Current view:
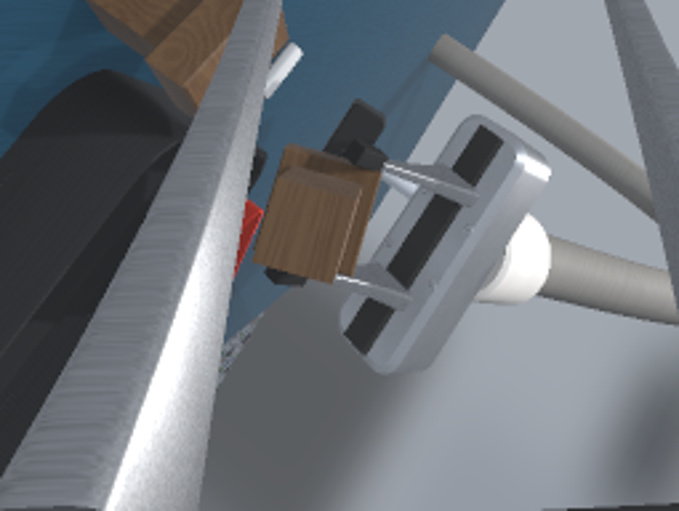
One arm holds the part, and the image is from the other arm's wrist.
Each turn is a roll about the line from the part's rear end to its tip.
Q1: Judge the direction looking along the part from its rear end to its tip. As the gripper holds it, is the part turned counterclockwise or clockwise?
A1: Clockwise
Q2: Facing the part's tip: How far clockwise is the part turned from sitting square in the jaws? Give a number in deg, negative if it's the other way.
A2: -19
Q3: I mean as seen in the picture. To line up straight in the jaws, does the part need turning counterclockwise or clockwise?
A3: Clockwise
